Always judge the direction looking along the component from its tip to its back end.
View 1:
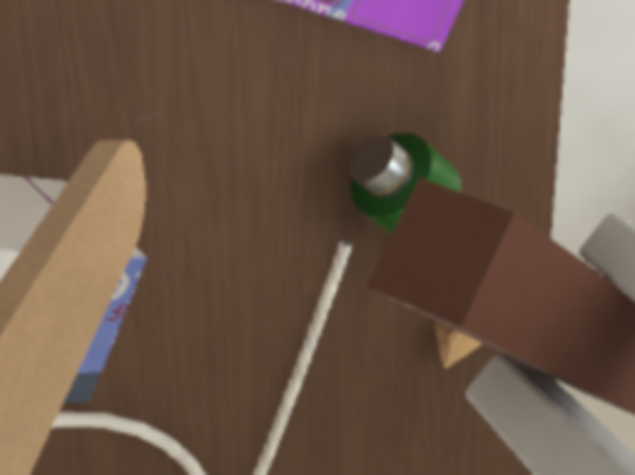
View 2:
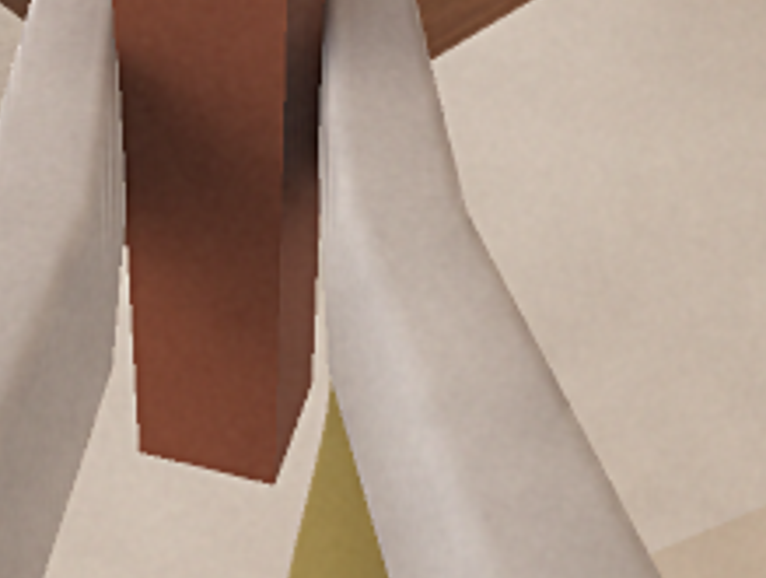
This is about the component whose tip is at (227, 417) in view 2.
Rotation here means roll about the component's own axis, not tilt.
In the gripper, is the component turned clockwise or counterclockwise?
counterclockwise
